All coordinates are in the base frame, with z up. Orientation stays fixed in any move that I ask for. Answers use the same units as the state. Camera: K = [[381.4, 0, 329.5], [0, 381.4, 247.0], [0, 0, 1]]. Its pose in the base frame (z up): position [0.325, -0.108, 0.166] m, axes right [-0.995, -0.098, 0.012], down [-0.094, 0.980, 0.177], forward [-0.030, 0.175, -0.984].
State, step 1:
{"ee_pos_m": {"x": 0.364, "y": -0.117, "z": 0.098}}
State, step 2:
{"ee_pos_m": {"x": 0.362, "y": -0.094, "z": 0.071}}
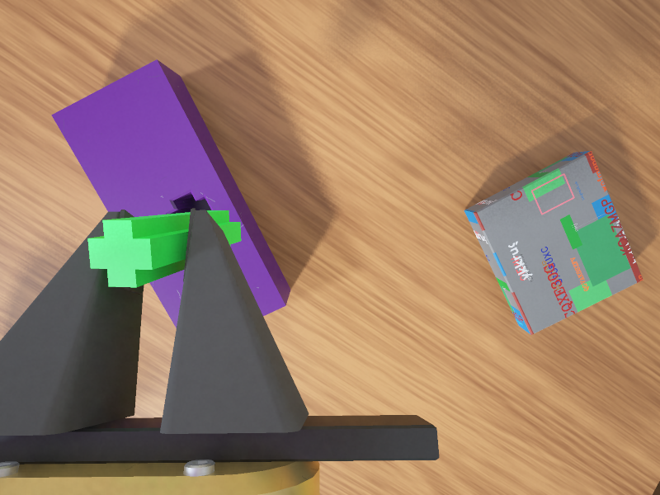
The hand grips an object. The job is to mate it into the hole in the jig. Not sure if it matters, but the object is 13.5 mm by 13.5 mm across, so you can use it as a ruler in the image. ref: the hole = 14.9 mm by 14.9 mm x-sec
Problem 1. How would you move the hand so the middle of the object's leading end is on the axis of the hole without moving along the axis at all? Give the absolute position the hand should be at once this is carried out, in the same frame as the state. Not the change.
{"x": 0.379, "y": -0.096, "z": 0.071}
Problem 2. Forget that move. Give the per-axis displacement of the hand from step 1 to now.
{"x": -0.002, "y": 0.023, "z": -0.027}
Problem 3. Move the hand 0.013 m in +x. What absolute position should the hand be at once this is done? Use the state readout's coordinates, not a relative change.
{"x": 0.375, "y": -0.094, "z": 0.071}
